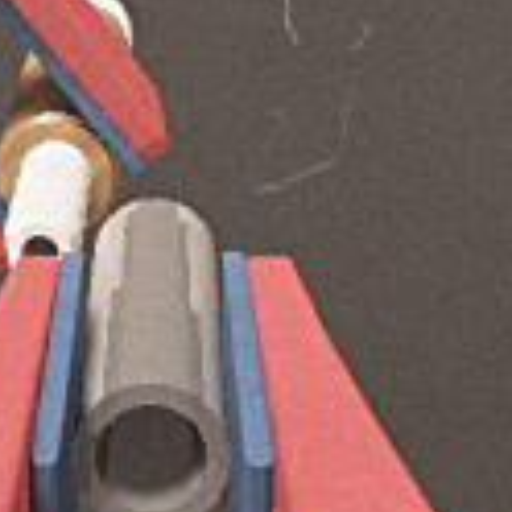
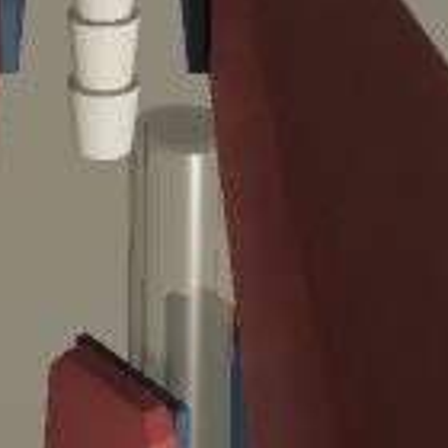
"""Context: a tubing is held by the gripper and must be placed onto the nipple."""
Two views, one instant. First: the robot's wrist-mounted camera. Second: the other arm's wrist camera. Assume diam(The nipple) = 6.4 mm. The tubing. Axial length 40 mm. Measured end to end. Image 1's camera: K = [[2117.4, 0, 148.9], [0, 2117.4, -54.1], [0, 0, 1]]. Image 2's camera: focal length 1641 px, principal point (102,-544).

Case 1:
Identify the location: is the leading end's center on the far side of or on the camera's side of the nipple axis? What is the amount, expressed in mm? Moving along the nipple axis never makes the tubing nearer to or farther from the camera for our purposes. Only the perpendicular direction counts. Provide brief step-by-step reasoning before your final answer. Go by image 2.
Image 2: leading end at (182,126), nipple at (102,145)
Image 1: leading end at (154,256), nipple at (40,254)
Let g be the gap along the axis, d the offset away from image 2's camera, and s the offset to the right in image 2
s ≈ 7.0 mm
In image 2 it looks -1.6 mm out along the axis: 0.9 g - 0.44 d + 0.01 s = -1.6
In image 1 it looks 8.9 mm across the axis (right is positive): 0.77 d + 0.63 s = 8.9
Solving: g = 1.0 mm, d = 5.8 mm
Answer: Far side, 5.8 mm
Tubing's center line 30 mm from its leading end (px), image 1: (152,398)
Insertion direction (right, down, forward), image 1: [0.01, -0.14, 0.99]
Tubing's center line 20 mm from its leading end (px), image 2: (179,340)
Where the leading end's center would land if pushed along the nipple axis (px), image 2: (182,117)
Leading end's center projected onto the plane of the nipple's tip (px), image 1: (155,253)
